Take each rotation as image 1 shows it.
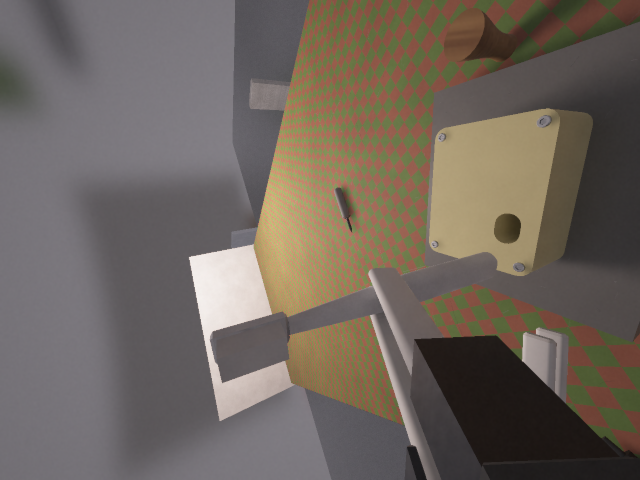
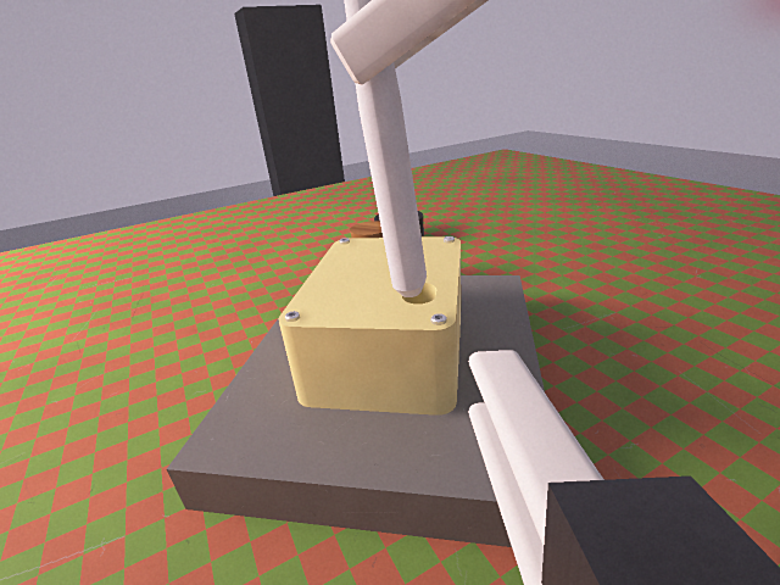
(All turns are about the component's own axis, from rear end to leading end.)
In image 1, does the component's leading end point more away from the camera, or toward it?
away
